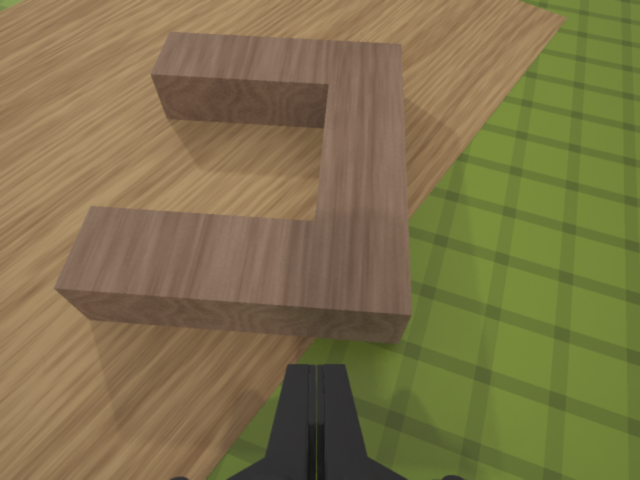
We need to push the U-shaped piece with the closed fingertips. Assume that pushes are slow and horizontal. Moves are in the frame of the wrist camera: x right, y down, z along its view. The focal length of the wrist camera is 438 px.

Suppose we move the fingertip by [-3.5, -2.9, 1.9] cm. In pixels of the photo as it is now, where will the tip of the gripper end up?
[199, 273]

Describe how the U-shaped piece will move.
It slides, and turns clockwise by about 10° (seen from above).

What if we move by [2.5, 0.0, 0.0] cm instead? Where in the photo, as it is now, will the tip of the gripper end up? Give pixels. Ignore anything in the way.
[414, 392]

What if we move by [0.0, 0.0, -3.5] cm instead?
[314, 459]
